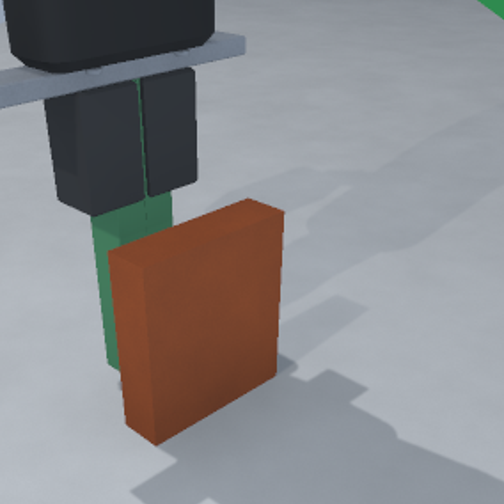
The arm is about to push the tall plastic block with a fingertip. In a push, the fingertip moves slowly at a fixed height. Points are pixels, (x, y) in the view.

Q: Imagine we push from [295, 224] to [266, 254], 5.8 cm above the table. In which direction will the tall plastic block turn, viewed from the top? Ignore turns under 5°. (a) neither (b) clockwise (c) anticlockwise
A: b
